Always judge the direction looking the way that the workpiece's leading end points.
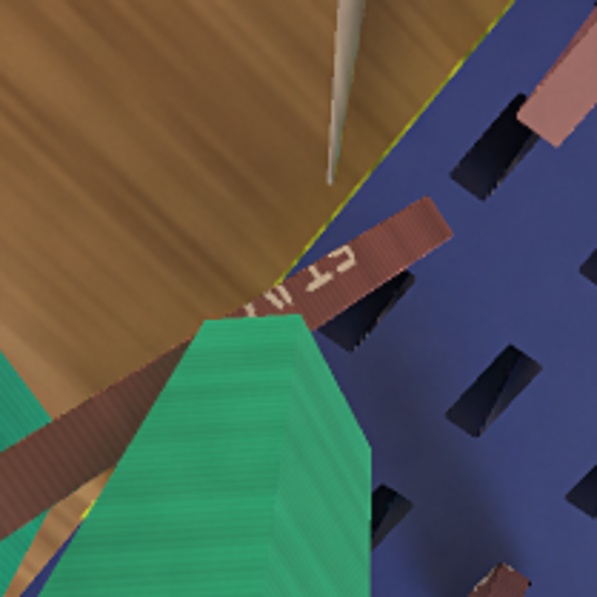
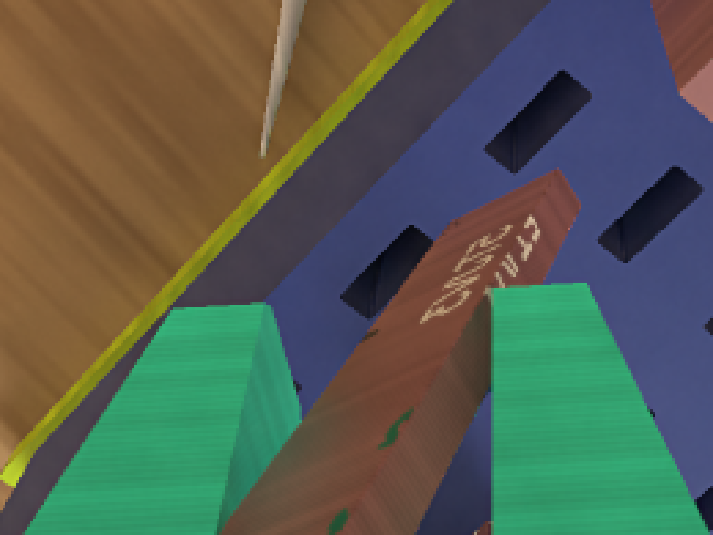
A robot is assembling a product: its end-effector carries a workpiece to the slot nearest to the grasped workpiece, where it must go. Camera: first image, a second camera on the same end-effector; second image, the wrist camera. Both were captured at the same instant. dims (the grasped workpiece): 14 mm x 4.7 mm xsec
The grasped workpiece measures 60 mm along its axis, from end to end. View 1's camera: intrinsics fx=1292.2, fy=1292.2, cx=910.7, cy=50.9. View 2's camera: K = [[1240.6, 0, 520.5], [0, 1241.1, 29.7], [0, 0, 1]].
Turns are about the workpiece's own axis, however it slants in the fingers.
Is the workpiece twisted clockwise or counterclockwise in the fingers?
Counterclockwise
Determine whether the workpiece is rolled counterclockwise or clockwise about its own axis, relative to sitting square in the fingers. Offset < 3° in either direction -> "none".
Counterclockwise
